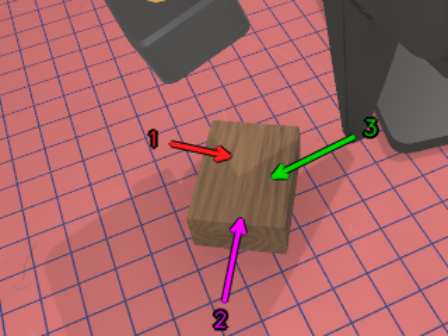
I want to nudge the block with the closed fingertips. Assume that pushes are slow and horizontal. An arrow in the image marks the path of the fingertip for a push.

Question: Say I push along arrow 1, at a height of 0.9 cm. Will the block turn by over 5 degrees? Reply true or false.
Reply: true
